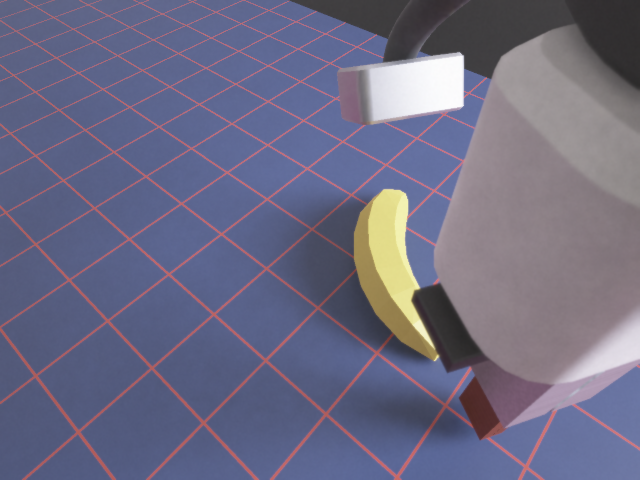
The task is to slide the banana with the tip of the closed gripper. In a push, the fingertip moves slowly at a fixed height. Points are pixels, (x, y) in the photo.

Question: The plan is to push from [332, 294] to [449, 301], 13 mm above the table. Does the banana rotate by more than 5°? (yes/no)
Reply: yes
